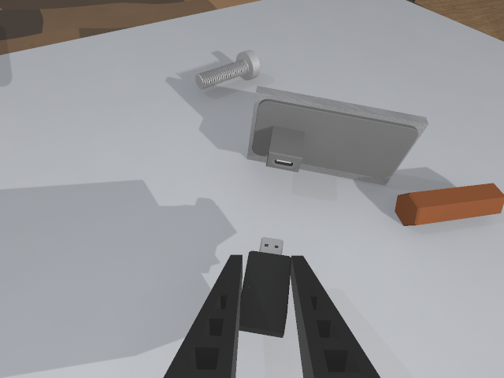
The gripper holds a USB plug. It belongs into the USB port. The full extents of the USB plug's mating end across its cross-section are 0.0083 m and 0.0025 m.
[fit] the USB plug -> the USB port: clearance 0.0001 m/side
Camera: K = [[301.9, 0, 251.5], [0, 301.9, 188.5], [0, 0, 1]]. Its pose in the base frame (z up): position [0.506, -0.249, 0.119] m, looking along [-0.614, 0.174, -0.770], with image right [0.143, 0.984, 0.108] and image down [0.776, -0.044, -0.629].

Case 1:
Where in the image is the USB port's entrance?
(283, 162)

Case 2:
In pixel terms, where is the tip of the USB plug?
(272, 239)

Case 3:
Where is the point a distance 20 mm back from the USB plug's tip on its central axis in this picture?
(265, 291)

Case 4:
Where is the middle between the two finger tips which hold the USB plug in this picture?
(266, 264)

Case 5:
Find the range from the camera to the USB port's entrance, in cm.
13.8 cm

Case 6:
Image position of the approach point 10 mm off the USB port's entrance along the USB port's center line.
(281, 179)

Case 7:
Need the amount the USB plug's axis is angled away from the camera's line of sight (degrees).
59

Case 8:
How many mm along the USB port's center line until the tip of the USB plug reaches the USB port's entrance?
39.3 mm

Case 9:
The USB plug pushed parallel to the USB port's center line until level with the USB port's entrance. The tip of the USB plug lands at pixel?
(282, 165)

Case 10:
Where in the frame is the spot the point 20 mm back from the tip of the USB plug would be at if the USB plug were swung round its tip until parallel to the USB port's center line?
(265, 291)

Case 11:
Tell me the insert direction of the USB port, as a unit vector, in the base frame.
[-0.95, 0.30, 0.00]

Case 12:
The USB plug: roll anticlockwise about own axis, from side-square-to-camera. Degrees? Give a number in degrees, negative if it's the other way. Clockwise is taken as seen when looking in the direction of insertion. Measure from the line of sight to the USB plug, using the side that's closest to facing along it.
1

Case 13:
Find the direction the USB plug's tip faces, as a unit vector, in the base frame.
[-0.95, 0.30, 0.00]

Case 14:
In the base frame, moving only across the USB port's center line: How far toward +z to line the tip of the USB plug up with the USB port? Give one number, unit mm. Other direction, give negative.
2.0

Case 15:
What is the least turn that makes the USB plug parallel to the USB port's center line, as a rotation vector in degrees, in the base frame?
[0, 0, 0]

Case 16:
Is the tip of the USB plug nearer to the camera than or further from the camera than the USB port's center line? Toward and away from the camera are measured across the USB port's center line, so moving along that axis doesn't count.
Further

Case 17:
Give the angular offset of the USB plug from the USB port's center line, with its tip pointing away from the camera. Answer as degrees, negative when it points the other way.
0
